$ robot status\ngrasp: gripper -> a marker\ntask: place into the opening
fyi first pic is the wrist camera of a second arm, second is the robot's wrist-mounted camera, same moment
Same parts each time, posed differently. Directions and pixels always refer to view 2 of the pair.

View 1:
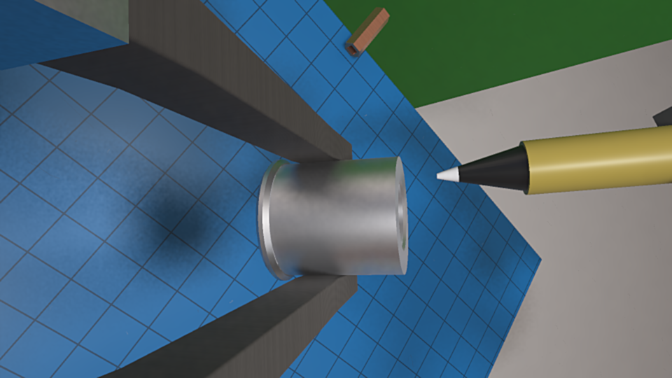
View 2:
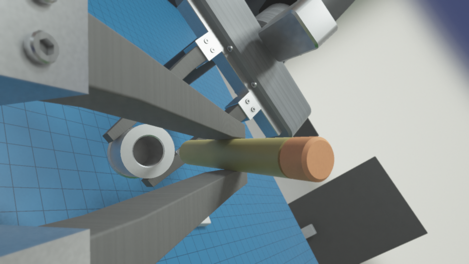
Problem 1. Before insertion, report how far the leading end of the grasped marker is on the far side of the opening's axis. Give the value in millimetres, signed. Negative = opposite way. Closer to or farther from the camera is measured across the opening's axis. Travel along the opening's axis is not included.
13

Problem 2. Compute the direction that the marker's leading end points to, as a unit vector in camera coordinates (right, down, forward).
[-0.52, 0.03, 0.85]

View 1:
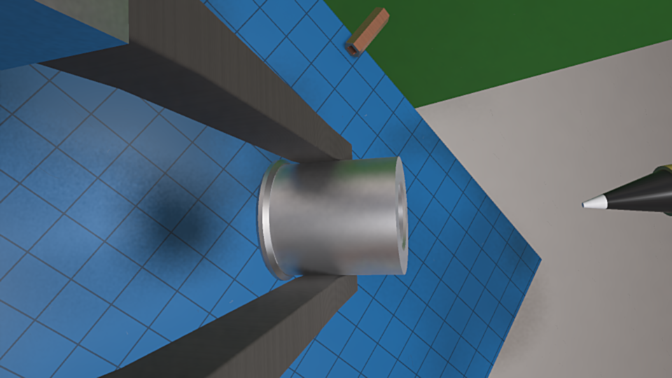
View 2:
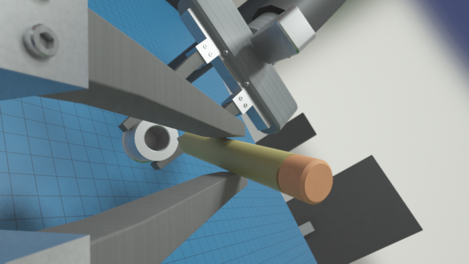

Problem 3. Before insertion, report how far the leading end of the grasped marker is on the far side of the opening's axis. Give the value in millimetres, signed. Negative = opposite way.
-3

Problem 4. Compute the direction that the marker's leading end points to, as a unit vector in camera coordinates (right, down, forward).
[-0.51, -0.09, 0.85]

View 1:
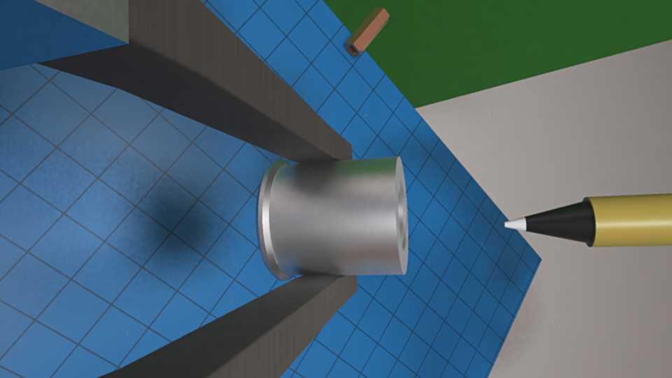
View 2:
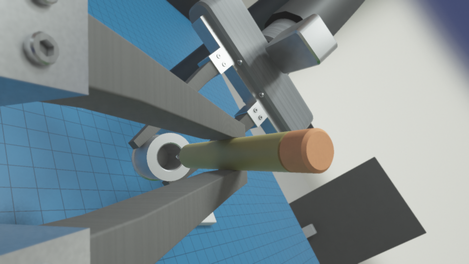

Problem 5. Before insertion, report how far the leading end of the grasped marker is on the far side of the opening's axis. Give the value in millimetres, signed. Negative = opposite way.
-6

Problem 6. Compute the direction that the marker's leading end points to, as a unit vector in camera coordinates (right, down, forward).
[-0.52, 0.08, 0.85]

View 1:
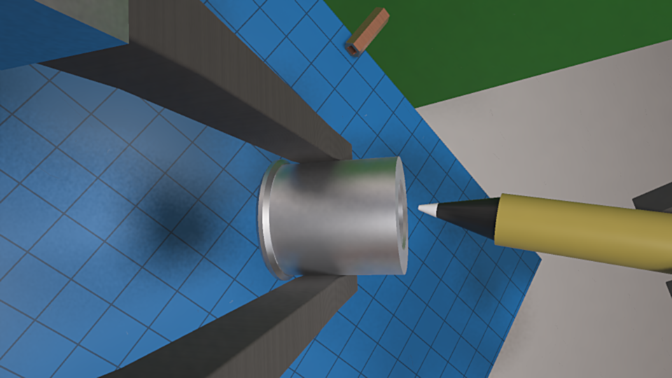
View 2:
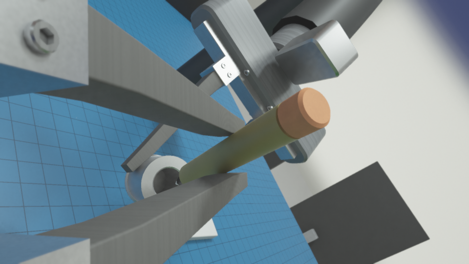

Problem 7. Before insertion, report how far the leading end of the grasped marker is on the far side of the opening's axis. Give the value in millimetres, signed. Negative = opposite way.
3

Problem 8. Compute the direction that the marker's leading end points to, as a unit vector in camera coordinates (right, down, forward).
[-0.51, 0.33, 0.79]

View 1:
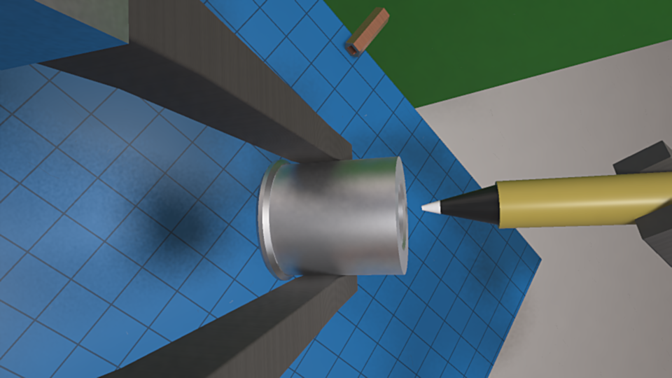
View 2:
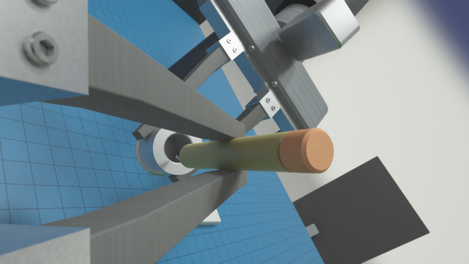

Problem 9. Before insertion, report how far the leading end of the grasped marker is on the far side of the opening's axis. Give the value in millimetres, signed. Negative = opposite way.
-4

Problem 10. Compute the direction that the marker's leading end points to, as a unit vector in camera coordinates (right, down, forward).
[-0.52, 0.08, 0.85]

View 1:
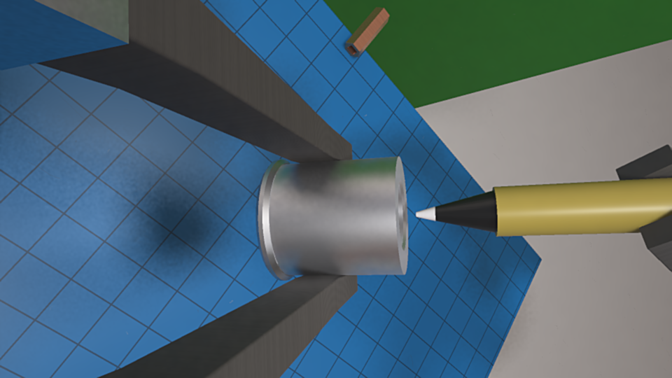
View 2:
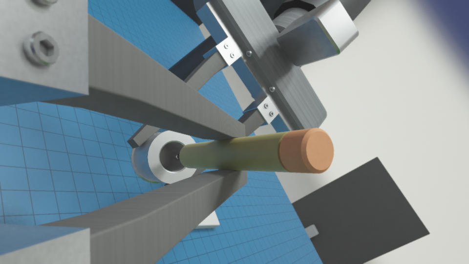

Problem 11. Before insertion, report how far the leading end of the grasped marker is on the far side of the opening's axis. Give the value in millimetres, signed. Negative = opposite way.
0

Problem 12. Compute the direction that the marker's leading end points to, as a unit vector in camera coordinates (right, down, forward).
[-0.52, 0.08, 0.85]
